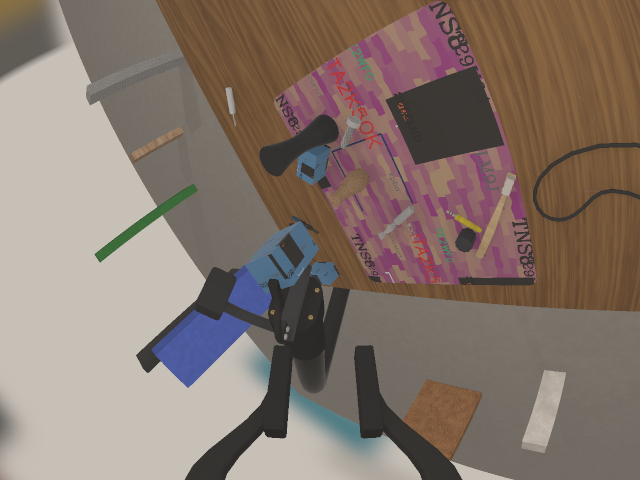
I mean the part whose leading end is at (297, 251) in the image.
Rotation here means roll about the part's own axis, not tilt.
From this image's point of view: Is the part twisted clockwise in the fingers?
Yes
